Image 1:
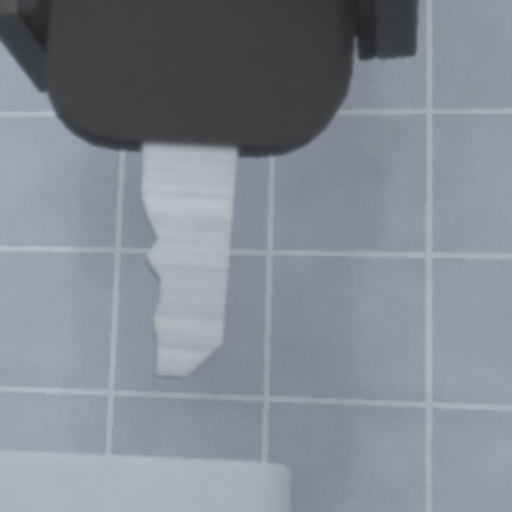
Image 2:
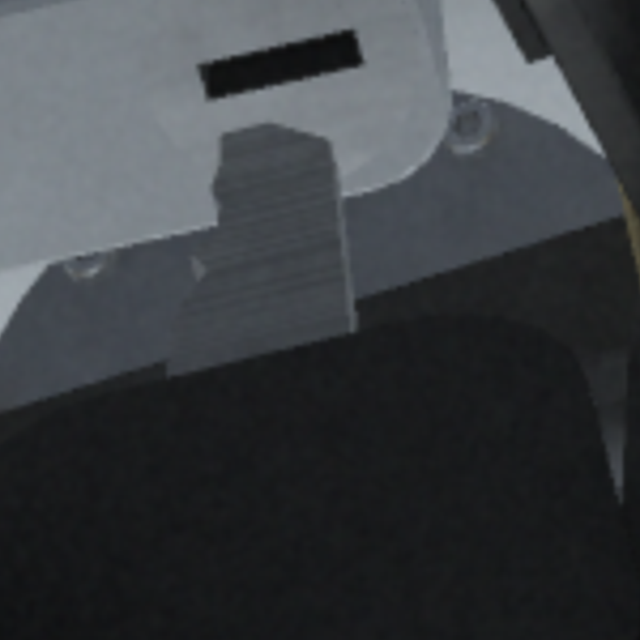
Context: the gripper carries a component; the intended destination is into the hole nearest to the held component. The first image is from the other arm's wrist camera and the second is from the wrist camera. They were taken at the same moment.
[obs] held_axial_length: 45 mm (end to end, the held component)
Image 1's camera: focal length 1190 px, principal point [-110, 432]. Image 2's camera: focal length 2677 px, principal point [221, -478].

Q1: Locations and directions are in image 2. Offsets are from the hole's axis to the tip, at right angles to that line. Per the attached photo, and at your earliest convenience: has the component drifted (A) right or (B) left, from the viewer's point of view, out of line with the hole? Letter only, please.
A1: B
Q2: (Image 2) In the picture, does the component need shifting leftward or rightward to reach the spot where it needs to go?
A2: It needs shifting rightward.
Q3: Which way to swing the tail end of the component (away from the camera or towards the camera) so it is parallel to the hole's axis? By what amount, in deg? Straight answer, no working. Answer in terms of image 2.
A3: 1° away
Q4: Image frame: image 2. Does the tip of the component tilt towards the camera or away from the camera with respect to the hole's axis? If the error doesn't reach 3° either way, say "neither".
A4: neither
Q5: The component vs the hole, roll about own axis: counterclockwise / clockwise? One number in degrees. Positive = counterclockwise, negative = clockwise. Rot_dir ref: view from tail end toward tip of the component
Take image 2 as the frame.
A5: 0
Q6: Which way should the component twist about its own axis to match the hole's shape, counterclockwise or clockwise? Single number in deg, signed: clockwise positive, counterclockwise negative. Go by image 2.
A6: 0
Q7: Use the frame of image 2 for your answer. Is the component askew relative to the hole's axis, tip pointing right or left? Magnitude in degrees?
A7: 2° left
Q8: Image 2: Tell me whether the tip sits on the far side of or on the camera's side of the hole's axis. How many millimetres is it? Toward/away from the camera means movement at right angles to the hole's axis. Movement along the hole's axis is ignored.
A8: 0.4 mm to the far side
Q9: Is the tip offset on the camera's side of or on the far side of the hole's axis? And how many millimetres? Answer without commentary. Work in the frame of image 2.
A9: 0.4 mm to the far side
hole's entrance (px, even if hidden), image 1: [184, 465]
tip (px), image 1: [169, 376]
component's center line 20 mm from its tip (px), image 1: [188, 145]
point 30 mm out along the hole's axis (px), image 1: [196, 115]
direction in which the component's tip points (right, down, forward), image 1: [-0.10, 0.99, -0.08]
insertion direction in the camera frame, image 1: [-0.05, 1.00, -0.08]
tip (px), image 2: [250, 145]
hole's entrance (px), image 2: [280, 64]
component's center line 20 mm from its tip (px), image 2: [263, 390]
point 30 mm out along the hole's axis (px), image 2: [276, 428]
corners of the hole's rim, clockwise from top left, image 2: [196, 63], [354, 27], [365, 65], [207, 101]
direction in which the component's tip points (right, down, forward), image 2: [-0.02, -0.27, 0.96]
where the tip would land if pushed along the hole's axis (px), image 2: [252, 70]
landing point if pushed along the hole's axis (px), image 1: [166, 464]
